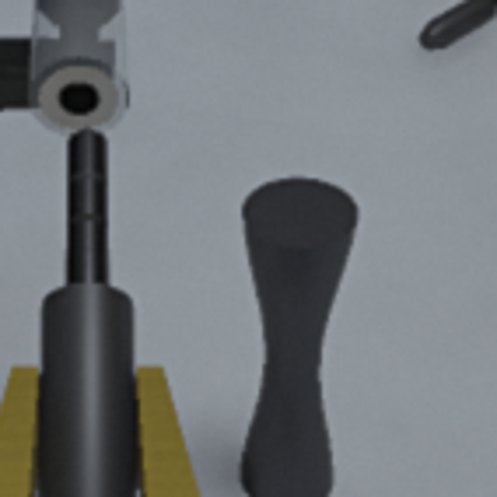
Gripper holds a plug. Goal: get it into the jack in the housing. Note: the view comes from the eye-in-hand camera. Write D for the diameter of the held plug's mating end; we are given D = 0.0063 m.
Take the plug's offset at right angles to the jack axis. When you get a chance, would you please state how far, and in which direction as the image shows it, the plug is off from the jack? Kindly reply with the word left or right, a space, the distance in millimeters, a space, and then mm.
right 1 mm
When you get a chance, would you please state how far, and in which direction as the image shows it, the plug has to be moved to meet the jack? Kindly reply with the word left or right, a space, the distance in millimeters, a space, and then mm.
left 1 mm
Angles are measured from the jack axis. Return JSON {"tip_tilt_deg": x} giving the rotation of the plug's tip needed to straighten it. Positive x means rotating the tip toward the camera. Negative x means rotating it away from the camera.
{"tip_tilt_deg": -12}
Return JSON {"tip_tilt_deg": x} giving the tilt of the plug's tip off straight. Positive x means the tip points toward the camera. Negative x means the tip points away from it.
{"tip_tilt_deg": 12}
